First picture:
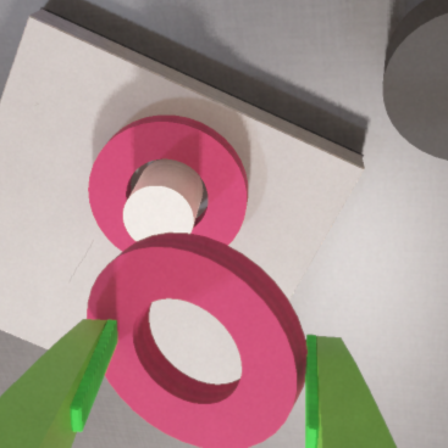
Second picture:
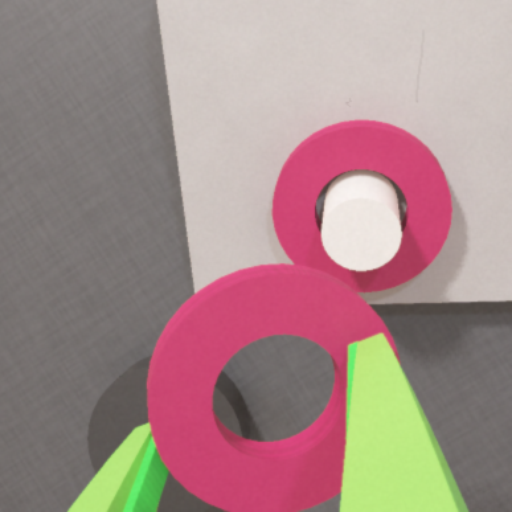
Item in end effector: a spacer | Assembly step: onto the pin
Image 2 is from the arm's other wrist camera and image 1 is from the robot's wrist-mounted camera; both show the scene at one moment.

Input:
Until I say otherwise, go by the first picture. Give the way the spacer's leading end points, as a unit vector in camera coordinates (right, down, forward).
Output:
[0.41, -0.35, 0.84]
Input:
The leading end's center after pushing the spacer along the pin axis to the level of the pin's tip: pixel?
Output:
(225, 223)
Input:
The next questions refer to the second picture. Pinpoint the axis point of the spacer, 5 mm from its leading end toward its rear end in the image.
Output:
(276, 392)
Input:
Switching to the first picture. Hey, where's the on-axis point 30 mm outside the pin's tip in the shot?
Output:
(137, 268)
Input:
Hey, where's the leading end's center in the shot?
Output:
(200, 333)
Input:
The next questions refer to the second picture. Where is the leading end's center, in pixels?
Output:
(272, 382)
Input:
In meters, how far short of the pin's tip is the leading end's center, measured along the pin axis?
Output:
0.0565 m
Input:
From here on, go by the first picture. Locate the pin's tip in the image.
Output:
(158, 218)
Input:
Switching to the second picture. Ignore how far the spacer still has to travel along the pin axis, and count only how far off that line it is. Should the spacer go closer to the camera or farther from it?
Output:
Closer
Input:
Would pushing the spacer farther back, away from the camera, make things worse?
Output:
Yes
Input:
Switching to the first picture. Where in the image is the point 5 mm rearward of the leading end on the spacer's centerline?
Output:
(190, 346)
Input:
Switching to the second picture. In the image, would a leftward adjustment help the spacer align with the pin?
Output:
No
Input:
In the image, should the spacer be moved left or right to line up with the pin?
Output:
Right
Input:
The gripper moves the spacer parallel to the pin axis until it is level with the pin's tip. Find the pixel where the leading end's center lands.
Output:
(293, 262)
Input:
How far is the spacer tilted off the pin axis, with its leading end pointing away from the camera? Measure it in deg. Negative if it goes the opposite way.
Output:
+12
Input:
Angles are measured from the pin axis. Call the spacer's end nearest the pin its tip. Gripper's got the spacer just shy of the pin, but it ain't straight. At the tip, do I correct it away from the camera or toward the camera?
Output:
Toward
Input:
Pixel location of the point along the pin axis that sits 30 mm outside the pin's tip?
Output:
(361, 287)
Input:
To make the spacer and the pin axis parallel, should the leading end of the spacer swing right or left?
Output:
Right
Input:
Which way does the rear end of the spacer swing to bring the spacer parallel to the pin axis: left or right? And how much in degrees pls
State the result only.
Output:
Left, 15°
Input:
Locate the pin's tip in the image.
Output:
(361, 234)
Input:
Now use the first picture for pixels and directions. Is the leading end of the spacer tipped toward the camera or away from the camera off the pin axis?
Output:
Toward
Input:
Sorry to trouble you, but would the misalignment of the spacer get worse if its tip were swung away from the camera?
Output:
No
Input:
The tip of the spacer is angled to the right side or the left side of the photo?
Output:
It is angled to the right side.
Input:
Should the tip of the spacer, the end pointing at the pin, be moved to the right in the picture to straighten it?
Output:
No
